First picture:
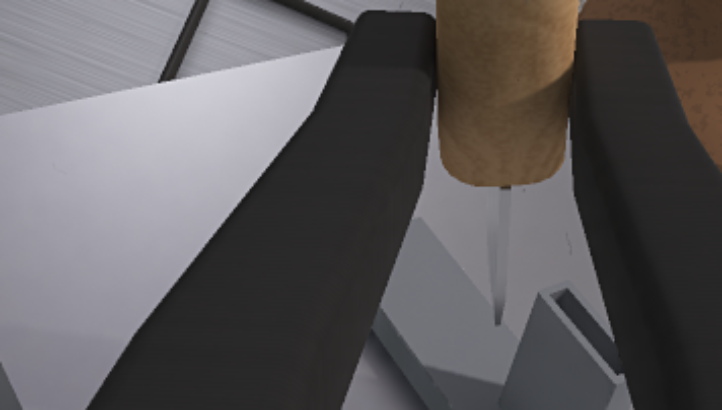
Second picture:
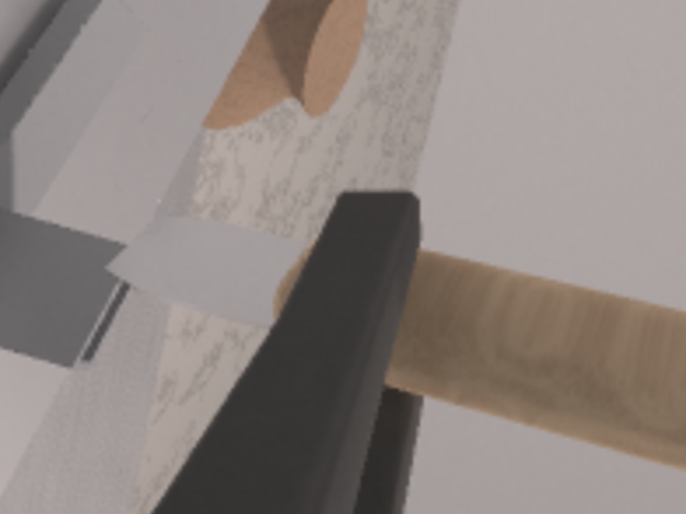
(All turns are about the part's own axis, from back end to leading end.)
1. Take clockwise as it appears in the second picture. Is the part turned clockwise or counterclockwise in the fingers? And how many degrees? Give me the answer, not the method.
counterclockwise, 7 degrees

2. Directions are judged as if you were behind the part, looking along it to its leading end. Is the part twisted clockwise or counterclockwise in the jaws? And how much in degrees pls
counterclockwise, 7 degrees

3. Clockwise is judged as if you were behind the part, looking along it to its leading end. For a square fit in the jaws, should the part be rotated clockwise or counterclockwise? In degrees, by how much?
clockwise, 7 degrees
